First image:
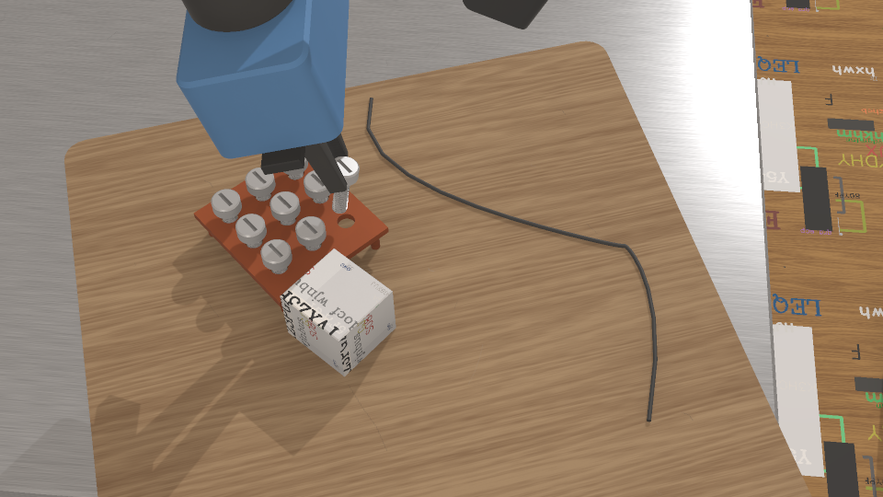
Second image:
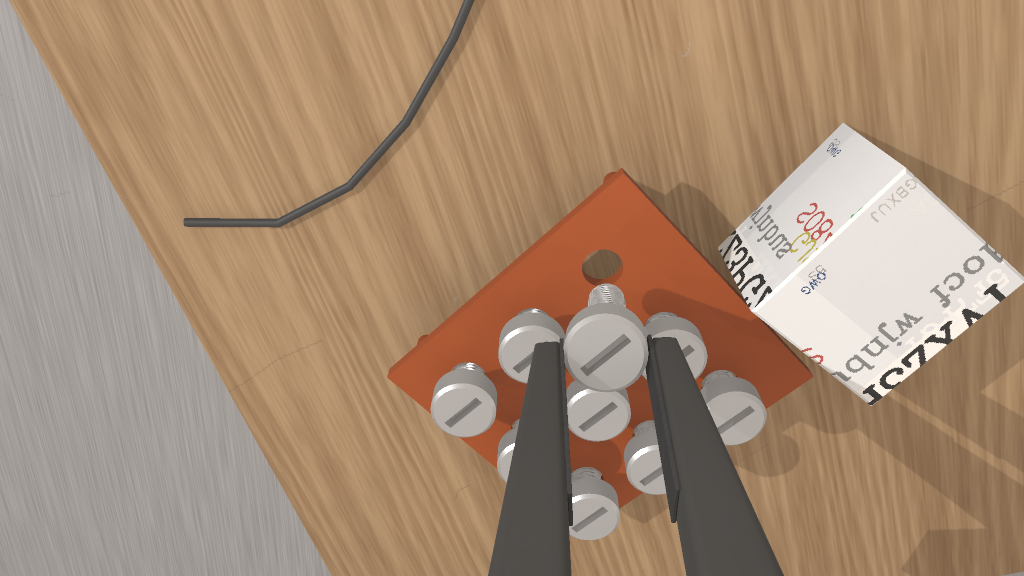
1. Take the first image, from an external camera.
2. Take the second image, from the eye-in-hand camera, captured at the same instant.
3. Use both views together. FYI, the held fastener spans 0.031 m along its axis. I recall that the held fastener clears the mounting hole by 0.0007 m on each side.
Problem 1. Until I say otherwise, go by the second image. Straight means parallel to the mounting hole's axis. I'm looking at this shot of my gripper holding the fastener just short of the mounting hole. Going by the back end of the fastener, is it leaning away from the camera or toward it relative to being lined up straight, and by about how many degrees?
Toward the camera, 10°
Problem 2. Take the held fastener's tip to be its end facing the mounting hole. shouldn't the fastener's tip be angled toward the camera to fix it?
yes
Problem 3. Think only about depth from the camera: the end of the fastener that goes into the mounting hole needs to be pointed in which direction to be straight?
Toward the camera
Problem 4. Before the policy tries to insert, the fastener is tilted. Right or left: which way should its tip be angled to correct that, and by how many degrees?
Left, 4 degrees
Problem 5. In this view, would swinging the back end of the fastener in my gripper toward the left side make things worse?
Yes
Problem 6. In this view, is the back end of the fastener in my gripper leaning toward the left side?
Yes
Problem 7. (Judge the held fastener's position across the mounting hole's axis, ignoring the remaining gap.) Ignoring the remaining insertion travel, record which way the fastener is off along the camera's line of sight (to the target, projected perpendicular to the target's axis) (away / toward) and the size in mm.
Away, 2.4 mm
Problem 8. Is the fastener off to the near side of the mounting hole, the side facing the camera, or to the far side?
far
